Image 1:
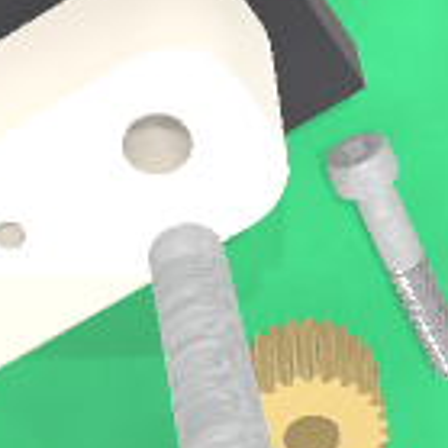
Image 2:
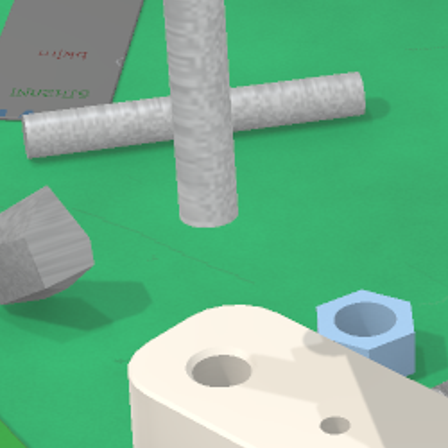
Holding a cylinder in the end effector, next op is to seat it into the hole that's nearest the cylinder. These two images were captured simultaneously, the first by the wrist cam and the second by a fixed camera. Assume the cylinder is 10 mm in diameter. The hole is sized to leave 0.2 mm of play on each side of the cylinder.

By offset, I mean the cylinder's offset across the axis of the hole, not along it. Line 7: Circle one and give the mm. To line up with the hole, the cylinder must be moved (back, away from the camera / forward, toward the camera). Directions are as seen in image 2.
Forward, toward the camera, 4 mm
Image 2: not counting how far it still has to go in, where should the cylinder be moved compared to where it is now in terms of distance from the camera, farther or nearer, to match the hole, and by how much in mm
nearer, 4 mm
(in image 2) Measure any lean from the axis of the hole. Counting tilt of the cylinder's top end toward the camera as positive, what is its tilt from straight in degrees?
-5°
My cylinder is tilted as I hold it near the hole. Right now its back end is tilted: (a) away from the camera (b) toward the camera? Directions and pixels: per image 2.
a
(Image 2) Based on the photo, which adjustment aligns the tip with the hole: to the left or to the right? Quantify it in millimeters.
1 mm right
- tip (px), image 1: (186, 254)
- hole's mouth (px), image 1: (157, 148)
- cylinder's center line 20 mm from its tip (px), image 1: (204, 344)
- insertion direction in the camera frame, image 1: [-0.06, -0.45, 0.89]
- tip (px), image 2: (209, 214)
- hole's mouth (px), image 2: (221, 366)
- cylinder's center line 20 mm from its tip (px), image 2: (201, 107)
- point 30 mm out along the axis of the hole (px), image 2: (214, 220)
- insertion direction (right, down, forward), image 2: [0.03, 0.84, 0.55]
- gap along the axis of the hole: 29 mm
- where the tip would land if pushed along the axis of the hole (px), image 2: (216, 355)
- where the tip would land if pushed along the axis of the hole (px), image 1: (182, 147)
